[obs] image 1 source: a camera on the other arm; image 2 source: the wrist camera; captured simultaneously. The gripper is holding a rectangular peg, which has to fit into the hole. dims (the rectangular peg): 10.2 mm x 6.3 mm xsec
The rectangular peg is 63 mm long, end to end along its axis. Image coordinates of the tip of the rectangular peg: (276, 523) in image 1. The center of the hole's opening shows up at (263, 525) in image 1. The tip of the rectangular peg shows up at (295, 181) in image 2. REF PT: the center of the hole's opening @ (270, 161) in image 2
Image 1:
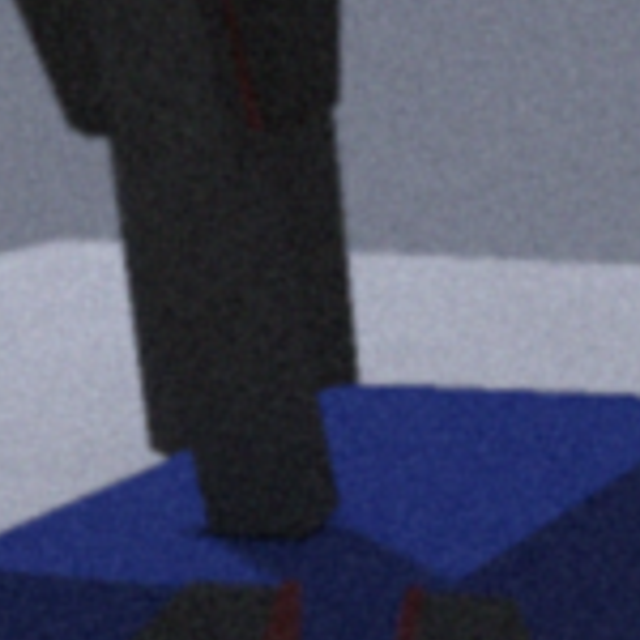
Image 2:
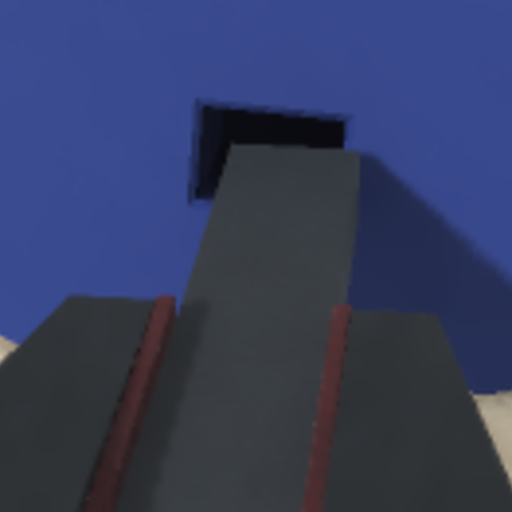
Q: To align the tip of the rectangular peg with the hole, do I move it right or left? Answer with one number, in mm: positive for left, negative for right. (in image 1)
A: 1.2
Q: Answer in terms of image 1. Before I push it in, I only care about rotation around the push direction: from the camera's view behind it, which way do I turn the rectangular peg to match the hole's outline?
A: Clockwise
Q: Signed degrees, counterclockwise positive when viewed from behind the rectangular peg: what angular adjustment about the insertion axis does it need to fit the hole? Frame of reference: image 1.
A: -4
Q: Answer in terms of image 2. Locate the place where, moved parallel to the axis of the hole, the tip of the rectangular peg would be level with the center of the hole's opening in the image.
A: (296, 180)
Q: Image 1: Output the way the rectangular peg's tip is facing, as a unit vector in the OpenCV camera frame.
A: [0.13, 0.87, 0.48]
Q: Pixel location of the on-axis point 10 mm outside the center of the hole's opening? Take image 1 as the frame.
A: (251, 417)
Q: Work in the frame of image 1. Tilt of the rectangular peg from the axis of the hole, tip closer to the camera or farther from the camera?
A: farther
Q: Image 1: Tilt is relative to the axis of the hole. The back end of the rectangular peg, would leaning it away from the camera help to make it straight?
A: Yes
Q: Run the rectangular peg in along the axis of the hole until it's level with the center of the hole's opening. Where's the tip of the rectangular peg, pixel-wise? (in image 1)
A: (277, 531)
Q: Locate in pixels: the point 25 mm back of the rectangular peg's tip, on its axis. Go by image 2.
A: (267, 306)
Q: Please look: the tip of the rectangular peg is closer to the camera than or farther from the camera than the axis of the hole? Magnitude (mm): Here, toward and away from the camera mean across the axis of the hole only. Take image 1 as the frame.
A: 2.3 mm closer
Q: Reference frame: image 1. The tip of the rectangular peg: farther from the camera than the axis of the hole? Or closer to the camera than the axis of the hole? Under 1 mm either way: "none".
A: closer
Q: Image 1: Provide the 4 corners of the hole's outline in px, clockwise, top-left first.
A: (185, 533), (232, 510), (340, 518), (297, 541)
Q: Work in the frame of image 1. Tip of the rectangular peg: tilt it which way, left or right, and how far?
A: 6° to the left
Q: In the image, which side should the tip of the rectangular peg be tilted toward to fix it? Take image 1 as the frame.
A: Left
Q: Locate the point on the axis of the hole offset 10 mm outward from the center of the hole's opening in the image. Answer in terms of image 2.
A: (262, 186)
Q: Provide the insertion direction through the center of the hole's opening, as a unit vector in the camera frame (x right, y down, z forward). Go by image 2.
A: [-0.04, -0.31, 0.95]
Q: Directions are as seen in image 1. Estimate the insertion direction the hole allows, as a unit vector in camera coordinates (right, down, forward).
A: [0.05, 0.93, 0.36]
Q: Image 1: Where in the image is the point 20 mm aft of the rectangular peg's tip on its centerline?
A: (229, 309)
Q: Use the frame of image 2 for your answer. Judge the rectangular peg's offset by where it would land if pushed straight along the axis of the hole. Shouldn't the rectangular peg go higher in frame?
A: Yes
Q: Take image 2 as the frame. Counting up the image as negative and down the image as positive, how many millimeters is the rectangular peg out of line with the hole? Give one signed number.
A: +1.5 mm
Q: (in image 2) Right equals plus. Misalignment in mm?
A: 2.0 mm
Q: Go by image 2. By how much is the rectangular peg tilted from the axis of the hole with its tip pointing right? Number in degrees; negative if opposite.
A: 2
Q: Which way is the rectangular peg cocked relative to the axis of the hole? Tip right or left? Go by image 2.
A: right
